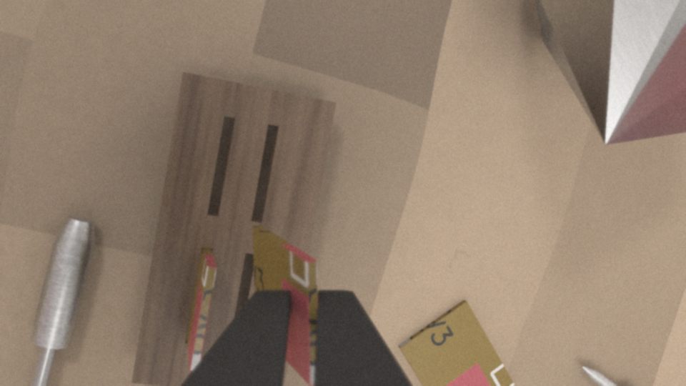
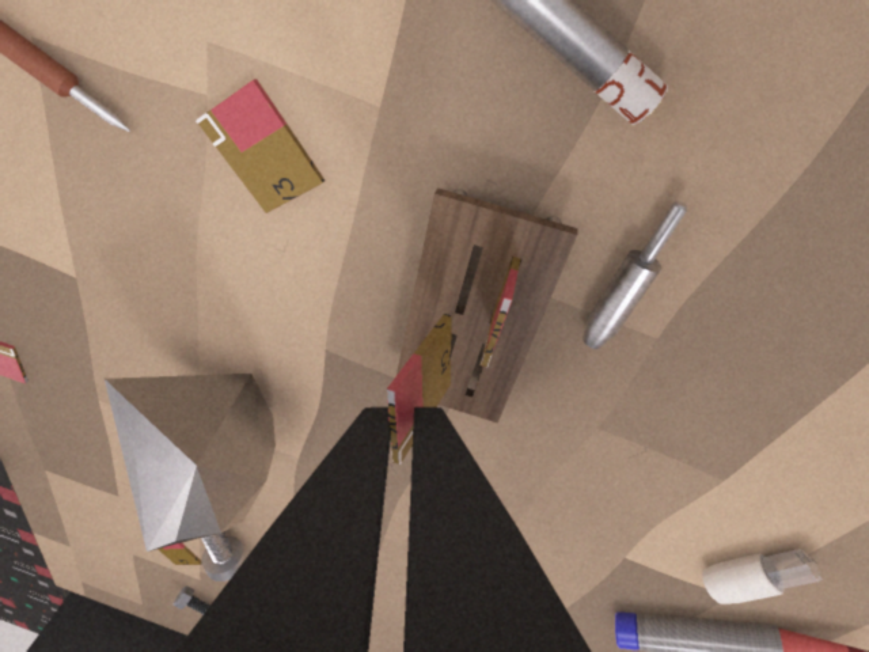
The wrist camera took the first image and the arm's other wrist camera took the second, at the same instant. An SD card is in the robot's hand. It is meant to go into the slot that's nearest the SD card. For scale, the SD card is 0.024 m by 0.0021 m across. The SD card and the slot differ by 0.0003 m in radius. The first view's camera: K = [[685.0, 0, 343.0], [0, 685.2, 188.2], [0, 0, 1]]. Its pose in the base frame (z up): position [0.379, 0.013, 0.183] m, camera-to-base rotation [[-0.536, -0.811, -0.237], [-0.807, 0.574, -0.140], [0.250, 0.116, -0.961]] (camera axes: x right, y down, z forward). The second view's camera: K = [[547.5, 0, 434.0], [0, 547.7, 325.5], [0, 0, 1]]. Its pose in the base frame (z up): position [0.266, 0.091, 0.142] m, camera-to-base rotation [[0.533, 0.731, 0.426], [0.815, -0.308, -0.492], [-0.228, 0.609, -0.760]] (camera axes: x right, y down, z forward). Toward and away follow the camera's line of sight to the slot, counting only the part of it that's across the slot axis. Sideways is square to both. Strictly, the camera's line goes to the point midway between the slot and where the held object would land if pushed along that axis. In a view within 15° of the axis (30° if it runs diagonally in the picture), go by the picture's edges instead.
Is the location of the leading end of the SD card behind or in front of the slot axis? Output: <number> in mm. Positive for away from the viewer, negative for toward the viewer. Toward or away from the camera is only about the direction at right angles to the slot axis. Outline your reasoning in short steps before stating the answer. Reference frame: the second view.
The second view: leading end at x=447, y=350, slot at x=468, y=281
The first view: leading end at x=258, y=277, slot at x=242, y=301
Let g be the gap along the axis, d the offset away from the second view's camera, and s the offset to the right in the second view
s ≈ 0.6 mm
In the second view it looks 19.4 mm out along the axis: 0.57 g + 0.82 d = 19.4
In the first view it looks -3.5 mm out along the axis: 0.29 g - 0.81 d - 0.51 s = -3.5
Solving: g = 18.7 mm, d = 10.6 mm
Answer: 10.6
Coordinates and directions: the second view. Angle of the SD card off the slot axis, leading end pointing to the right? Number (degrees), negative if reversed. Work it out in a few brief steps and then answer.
Leading end at x=447, y=350
30 mm back along its center line: x=397, y=423
If it were straight, that would be at x=420, y=433
The difference has a component of 25.2 px to the left
At about 4.31 px/mm, that's 25.2 / 4.31 = 5.8 mm
Its tail end leans asin(5.8 / 30) = 11° that way, so its leading end points to the right
Answer: 11
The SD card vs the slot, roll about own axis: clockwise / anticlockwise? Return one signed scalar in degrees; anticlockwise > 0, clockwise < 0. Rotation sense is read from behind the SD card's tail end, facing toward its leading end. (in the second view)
13
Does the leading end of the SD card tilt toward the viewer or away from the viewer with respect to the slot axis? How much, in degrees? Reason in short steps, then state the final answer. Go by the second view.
Leading end at x=447, y=350
30 mm back along its center line: x=397, y=423
If it were straight, that would be at x=420, y=433
The difference has a component of 0.3 px toward the viewer
At about 2.74 px/mm, that's 0.3 / 2.74 = 0.1 mm
Its tail end leans asin(0.1 / 30) = 0° that way
Answer: 0°
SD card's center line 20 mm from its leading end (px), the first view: x=290, y=304
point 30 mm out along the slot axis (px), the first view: x=257, y=340
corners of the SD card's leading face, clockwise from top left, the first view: x=251, y=226, x=260, y=225, x=264, y=327, x=255, y=328
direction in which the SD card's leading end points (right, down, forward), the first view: [-0.43, -0.15, 0.89]
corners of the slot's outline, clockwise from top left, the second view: x=473, y=244, x=483, y=247, x=463, y=315, x=454, y=312
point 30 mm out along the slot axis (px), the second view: x=445, y=348
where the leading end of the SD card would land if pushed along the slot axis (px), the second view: x=460, y=310
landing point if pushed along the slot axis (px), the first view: x=248, y=259
